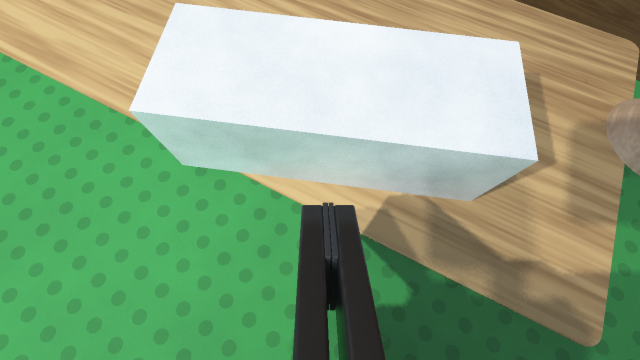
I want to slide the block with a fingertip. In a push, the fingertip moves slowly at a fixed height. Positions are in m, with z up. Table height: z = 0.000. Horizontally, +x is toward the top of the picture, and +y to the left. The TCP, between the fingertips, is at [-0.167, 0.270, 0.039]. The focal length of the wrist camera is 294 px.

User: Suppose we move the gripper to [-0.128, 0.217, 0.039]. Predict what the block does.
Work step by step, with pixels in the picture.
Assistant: The push goes from [327, 227] to [451, 137].
In the picture, it goes mostly right.
The center of mass is at [334, 109]. Projected to the push's height, it's at [336, 91].
The push's line passes below the center of mass.
Pushing right, below the center of mass, turns it counterclockwise.
Answer: It slides, and turns counterclockwise by about 10° (seen from above).

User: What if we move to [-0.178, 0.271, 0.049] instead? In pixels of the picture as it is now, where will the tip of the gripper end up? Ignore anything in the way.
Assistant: [325, 253]

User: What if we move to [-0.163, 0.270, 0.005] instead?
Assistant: [323, 235]
